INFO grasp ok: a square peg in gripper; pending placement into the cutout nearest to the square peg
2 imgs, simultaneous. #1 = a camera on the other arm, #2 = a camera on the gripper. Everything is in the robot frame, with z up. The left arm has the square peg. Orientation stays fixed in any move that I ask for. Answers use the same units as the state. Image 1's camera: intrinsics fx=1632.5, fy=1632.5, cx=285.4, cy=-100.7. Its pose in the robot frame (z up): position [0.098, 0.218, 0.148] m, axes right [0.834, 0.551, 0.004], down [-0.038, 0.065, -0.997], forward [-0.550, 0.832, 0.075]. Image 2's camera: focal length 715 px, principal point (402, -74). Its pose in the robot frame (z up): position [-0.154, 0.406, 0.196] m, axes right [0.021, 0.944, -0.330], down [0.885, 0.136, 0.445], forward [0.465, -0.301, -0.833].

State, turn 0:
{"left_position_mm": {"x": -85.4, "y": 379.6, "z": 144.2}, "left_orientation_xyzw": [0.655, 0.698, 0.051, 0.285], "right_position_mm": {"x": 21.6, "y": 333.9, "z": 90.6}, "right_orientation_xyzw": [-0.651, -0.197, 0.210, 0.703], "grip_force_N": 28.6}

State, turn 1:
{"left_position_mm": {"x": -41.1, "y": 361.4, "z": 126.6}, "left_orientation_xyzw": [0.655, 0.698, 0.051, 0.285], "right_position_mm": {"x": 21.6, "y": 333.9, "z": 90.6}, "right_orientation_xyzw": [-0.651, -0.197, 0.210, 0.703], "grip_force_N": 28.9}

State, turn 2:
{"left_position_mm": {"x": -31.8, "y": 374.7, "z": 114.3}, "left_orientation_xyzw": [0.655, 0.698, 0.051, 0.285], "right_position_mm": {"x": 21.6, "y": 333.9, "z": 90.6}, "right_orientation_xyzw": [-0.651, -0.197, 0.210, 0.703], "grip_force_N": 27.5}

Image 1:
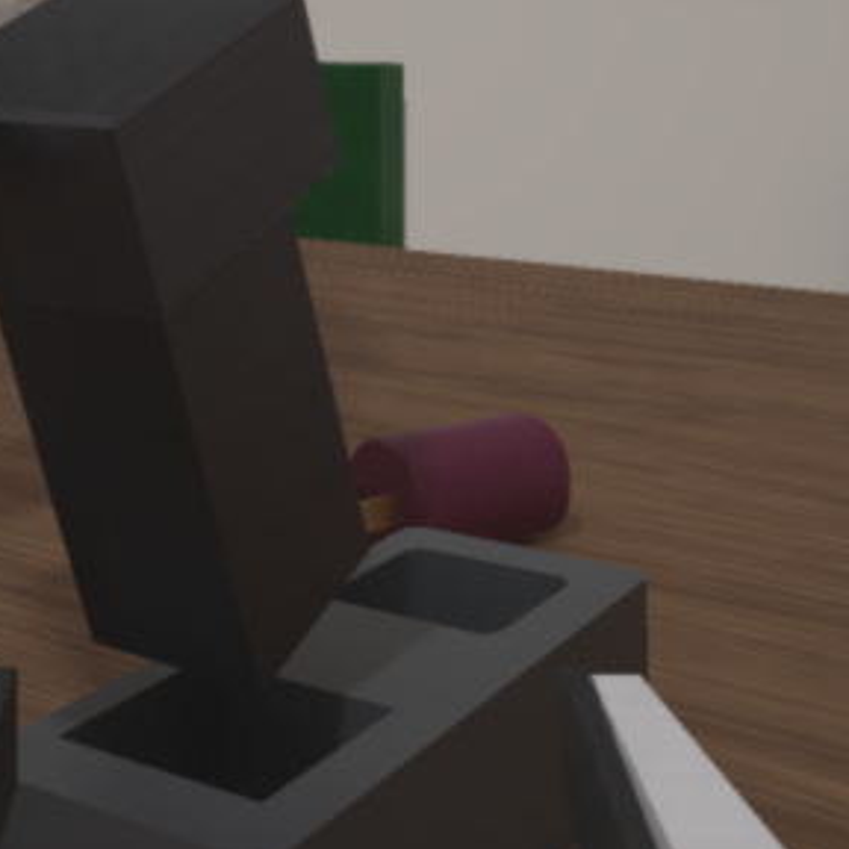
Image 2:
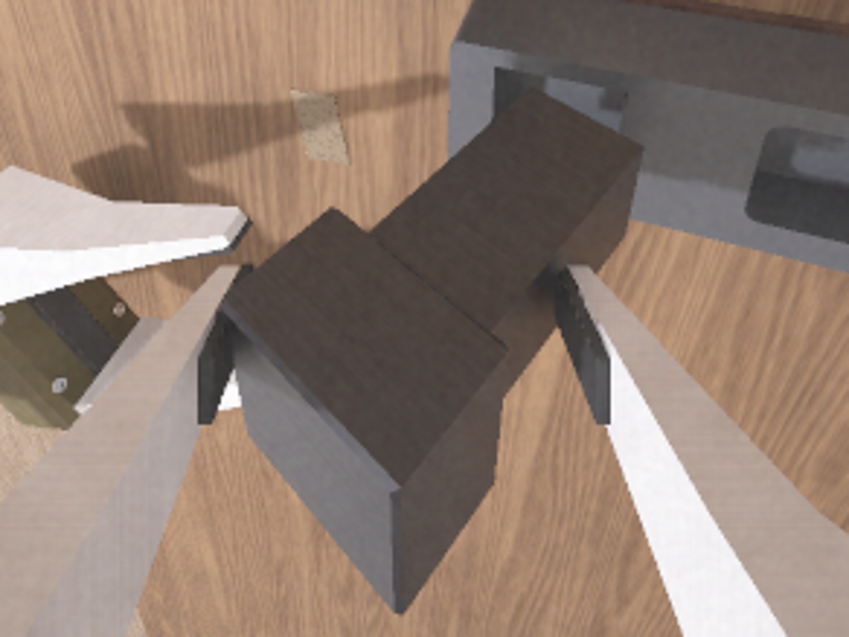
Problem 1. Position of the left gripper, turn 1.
{"x": -41.1, "y": 361.4, "z": 126.6}
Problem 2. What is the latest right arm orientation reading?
[-0.651, -0.197, 0.210, 0.703]
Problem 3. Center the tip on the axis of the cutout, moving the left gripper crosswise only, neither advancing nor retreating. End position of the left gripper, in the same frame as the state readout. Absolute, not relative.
{"x": -27.4, "y": 367.3, "z": 114.3}
